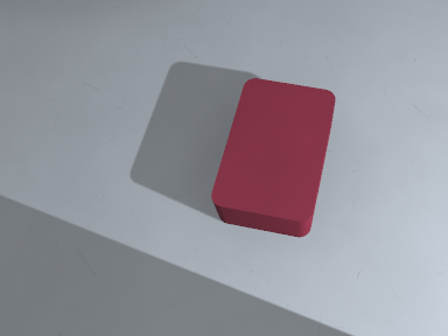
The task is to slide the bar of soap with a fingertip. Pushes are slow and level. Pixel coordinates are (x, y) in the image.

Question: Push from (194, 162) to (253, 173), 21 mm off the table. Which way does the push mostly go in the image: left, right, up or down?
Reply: right

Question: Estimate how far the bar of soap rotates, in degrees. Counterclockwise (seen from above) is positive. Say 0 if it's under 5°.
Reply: 19
